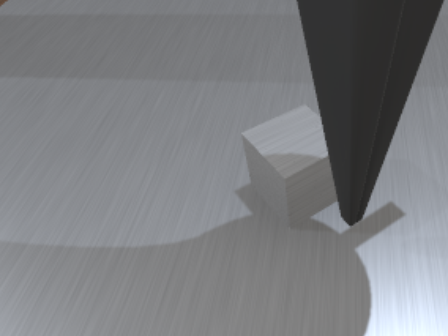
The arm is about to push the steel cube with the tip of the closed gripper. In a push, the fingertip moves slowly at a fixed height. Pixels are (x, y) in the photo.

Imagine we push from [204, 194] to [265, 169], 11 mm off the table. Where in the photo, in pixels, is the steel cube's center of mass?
[297, 165]

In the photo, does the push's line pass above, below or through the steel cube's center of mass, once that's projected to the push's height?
Above it

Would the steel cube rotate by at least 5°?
Yes.
